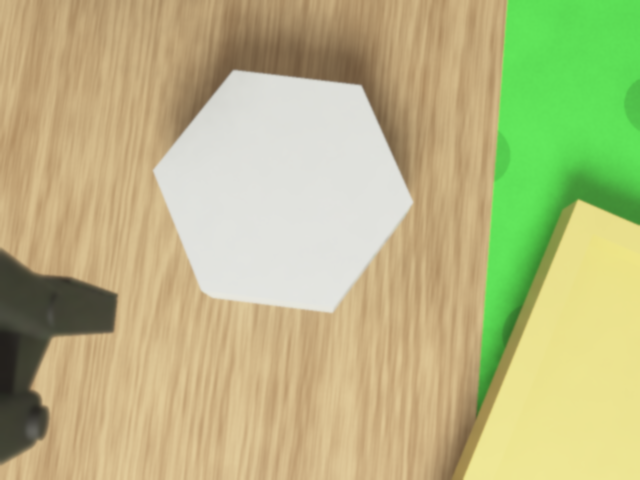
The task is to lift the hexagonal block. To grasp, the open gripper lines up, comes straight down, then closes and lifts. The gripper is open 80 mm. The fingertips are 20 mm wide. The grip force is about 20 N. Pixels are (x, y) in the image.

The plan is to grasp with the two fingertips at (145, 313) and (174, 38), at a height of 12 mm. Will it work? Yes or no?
No
